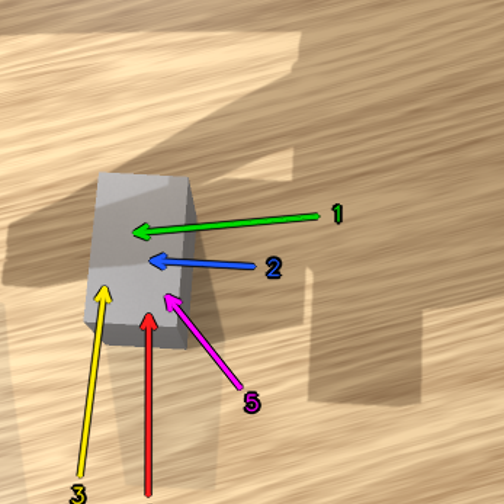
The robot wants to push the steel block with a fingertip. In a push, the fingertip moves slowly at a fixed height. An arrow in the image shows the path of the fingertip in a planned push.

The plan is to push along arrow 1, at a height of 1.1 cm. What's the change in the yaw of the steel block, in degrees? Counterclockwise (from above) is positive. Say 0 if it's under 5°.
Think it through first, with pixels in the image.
The push goes from (316, 216) to (135, 232).
In the image, it goes mostly left.
The center of mass is at (144, 265). Projected to the push's height, it's at (148, 272).
The push's line passes above the center of mass.
Pushing left, above the center of mass, turns it counterclockwise.
Answer: 25
